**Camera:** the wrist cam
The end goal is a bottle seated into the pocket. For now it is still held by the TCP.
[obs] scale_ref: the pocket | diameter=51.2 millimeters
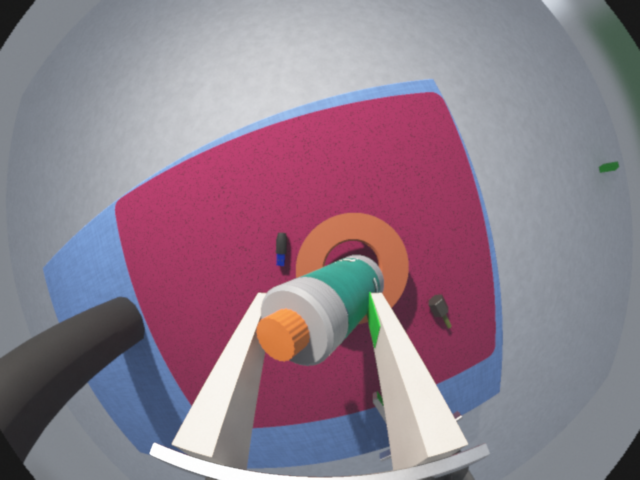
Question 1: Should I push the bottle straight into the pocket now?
Not yet. Tilt the bottle's back end 30° right and 3° up in the image, pivoting on its leading end. Shift the bottle 4.7 mm up in the image. Then push it straight in.

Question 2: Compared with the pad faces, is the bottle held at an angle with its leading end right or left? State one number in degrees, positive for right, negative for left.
30

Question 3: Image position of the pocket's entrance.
(352, 269)

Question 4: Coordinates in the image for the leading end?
(358, 281)

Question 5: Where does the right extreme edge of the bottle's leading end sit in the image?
(382, 284)

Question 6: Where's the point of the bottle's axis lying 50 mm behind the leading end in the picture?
(329, 302)

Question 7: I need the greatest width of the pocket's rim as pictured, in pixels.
56 px

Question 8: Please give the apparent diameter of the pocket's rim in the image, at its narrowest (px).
54 px

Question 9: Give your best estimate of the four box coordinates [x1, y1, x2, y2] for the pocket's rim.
[324, 241, 380, 296]

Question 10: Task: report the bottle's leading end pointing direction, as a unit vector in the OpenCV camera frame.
[0.50, -0.10, 0.86]

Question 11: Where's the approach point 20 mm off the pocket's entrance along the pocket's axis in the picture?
(356, 274)

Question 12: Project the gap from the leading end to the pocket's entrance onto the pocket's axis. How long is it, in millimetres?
Can't tell exactly when looking along the axis: roughly 12 to 34 mm. A side view would help.

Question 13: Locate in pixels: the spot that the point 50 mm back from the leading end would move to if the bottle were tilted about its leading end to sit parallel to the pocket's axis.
(372, 301)

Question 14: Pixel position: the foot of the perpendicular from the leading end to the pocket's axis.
(357, 275)

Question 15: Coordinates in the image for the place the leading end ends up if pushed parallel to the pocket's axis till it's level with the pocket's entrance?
(353, 274)
